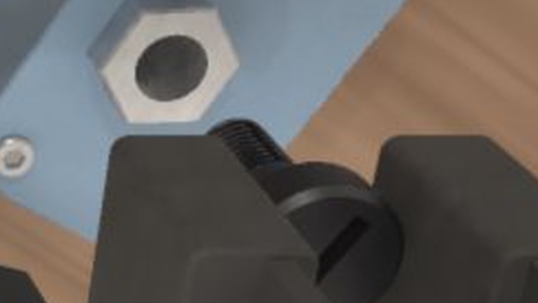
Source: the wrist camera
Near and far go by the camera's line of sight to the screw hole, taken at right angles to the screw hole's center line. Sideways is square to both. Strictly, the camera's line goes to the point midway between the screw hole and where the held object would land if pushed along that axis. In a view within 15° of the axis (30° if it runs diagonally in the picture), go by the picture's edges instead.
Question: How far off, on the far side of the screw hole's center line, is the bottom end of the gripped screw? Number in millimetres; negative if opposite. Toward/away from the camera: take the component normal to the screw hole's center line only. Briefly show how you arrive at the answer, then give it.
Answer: Tip at (232, 150), screw hole at (171, 68)
Gap along the axis ≈ 14.3 mm
Pushed straight in, it lands at (191, 95)
Its miss has a component of 33.5 px away from the camera
Scale that way ≈ 7.58 px/mm
Offset = 33.5 / 7.58 = 4.4 mm
=> 4.4
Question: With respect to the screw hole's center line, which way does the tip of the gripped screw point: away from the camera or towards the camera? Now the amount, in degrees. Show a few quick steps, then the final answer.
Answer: If it were straight, the gripped screw would be seen about 33° from end-on
It's seen about 30° from end-on
Its rear end leans 33 - 30 = 3° towards the camera, so its tip points away from the camera
=> 3° away
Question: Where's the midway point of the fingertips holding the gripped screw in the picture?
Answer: (282, 235)
